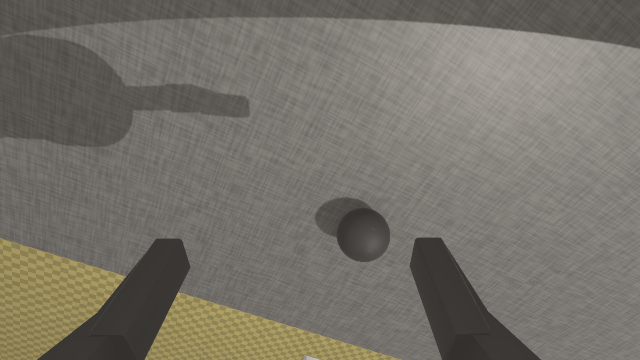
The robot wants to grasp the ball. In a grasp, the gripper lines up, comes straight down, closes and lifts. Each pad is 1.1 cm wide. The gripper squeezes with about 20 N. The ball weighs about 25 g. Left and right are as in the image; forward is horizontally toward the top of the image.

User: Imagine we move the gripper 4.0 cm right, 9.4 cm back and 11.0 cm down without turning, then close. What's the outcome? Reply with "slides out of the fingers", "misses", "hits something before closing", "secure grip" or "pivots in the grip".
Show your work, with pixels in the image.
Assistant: Open fingertips: (315, 242) and (407, 242)
Their height above the table: 2.5 cm
Way in: clear.
The fingers overlap it by 1.8 cm from their tips.
Width at the pads: 4.1 cm
Once gripped, the pads press on it about 10° from head-on.
Weight: about 25 g
Center of mass: (363, 234), 0.5 cm horizontally from the middle of where it's gripped
The pads can hold that.
Answer: secure grip
